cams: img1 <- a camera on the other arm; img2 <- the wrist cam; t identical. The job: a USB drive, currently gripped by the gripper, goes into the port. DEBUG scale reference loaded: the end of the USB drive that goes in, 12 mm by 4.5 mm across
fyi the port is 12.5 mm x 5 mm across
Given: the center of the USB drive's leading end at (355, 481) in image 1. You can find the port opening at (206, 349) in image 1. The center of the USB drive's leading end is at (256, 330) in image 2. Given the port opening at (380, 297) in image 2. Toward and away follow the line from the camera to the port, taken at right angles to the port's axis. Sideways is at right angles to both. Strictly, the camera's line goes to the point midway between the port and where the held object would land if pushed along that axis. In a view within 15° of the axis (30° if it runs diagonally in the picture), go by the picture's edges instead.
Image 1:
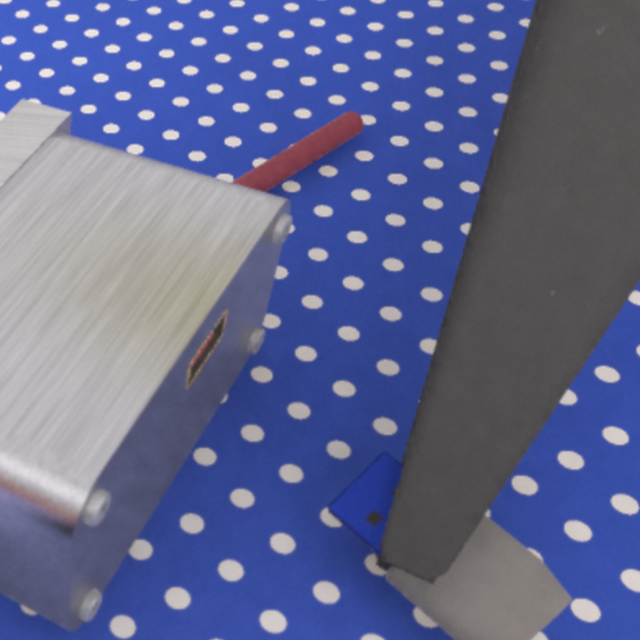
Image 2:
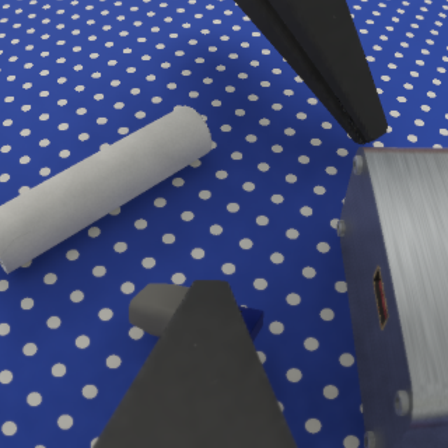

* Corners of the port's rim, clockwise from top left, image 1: (225, 312), (221, 334), (187, 386), (190, 364)
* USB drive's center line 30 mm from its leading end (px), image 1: (533, 630)
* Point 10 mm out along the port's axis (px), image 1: (270, 373)
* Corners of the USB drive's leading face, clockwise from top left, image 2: (264, 310), (263, 325), (248, 351), (249, 335)
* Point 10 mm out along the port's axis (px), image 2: (335, 298)
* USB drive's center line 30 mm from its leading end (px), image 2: (142, 303)
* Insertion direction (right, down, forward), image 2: [1.00, 0.03, 0.03]
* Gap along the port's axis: 26.1 mm
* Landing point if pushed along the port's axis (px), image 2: (365, 328)
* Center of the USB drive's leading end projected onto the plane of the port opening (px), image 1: (194, 414)
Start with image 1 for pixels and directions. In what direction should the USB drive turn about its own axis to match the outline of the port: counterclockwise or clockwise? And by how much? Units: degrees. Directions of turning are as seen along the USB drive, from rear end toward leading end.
Clockwise, 30°
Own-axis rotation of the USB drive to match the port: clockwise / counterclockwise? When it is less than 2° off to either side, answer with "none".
Clockwise
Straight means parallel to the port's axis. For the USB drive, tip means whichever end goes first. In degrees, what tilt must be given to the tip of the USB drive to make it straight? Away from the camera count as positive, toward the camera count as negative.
-5°
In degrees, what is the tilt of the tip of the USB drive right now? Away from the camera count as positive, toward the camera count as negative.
+5°
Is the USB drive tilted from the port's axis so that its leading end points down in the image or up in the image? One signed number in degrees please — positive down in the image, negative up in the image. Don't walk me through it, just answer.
-19
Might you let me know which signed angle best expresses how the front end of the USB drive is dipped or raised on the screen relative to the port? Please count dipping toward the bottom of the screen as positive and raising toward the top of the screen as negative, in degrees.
-19°
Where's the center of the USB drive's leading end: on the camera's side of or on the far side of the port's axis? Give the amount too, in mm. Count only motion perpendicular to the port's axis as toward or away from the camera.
Far side, 11.4 mm
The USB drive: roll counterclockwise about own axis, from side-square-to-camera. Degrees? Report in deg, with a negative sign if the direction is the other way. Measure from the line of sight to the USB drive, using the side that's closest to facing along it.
-7
